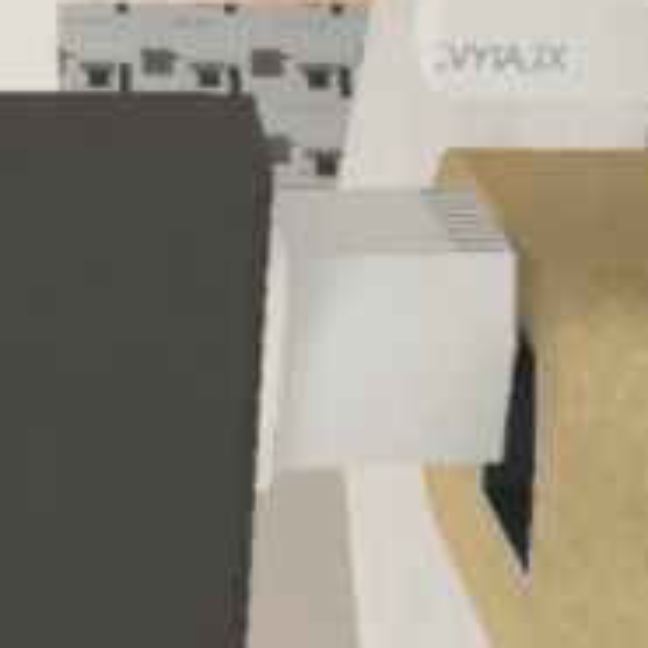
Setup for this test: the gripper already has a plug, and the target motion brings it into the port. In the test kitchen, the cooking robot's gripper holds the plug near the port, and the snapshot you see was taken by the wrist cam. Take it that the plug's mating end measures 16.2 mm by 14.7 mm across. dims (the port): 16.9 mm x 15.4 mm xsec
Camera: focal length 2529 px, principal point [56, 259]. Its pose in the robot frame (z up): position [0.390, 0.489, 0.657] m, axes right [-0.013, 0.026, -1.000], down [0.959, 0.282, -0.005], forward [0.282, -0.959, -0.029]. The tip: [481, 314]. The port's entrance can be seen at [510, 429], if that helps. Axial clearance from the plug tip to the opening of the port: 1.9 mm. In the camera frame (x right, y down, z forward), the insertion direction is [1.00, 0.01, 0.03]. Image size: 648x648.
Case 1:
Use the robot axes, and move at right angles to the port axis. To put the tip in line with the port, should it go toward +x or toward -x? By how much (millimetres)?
+x, 7.5 mm
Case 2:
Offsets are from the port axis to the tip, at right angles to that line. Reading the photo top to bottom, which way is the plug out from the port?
Toward the top
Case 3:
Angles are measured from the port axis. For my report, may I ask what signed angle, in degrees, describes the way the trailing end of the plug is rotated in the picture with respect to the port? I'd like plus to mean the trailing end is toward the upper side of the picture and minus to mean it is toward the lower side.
-2°
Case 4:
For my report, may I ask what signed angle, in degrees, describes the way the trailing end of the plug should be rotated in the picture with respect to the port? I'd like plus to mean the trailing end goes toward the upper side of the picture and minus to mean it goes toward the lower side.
+2°
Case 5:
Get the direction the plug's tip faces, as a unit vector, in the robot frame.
[0.00, -0.11, -0.99]
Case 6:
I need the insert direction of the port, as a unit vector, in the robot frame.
[0.00, 0.00, -1.00]
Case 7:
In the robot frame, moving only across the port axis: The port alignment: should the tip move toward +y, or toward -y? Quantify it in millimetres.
+y, 3.2 mm
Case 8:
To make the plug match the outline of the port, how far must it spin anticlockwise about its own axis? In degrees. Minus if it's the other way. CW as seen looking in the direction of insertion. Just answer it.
9
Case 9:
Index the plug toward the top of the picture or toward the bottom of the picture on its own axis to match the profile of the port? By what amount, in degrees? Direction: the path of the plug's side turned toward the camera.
up, 9°
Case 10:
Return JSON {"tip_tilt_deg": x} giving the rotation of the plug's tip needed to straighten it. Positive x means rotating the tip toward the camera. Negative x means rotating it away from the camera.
{"tip_tilt_deg": 6}
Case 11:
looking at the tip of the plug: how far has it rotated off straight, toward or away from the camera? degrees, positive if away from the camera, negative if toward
+6°
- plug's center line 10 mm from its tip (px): [343, 317]
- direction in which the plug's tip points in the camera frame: [0.99, -0.02, 0.13]
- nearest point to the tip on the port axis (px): [483, 429]
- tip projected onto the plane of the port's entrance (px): [508, 314]
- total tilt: 6°
